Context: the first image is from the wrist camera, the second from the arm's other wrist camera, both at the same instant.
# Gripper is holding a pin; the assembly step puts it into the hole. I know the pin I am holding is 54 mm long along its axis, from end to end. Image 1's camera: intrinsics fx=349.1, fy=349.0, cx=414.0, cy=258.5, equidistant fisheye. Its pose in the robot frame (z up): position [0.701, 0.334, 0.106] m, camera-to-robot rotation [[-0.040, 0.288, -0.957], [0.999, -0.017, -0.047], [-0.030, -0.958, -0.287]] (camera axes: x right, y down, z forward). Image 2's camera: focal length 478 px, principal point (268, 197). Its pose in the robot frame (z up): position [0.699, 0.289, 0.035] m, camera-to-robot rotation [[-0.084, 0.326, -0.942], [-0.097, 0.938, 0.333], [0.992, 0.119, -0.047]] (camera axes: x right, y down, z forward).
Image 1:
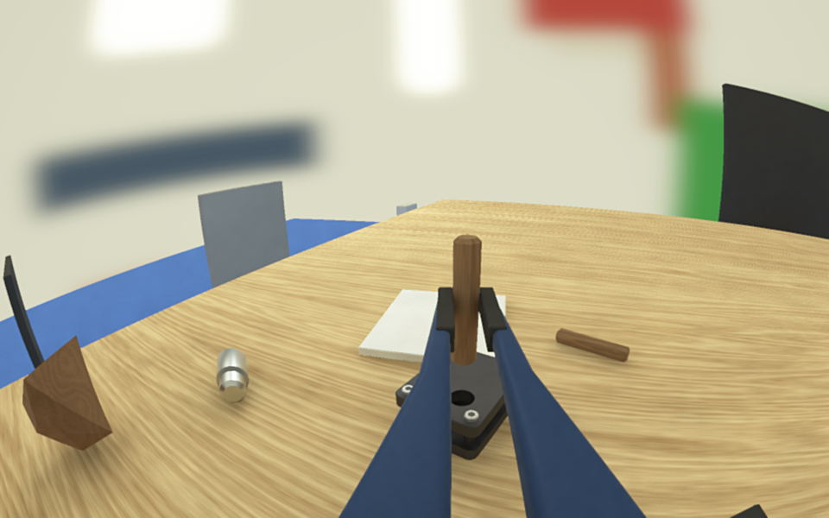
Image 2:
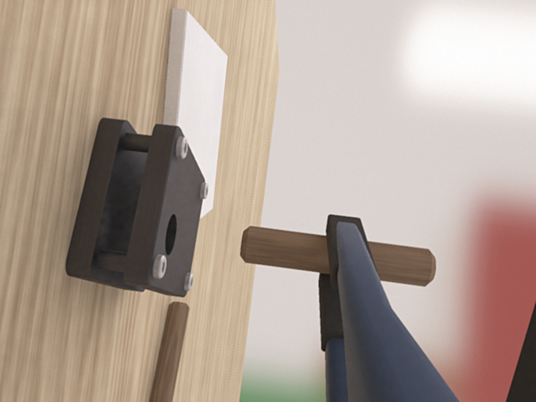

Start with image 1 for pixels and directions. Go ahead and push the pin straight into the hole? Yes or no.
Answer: Yes. It's lined up and straight, so slide it straight in.
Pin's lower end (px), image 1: (463, 360)
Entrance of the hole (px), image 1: (461, 397)
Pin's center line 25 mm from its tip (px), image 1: (465, 307)
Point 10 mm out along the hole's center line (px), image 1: (462, 380)
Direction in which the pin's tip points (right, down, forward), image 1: [0.02, 0.96, 0.29]
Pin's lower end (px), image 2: (242, 243)
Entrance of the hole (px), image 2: (171, 234)
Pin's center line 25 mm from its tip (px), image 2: (329, 254)
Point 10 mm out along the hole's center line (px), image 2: (205, 238)
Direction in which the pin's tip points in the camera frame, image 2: [-0.99, -0.13, 0.04]
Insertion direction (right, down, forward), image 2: [-0.99, -0.12, 0.05]
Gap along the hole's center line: 20.5 mm
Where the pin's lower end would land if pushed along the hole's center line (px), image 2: (171, 234)
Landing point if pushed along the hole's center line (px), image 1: (461, 397)
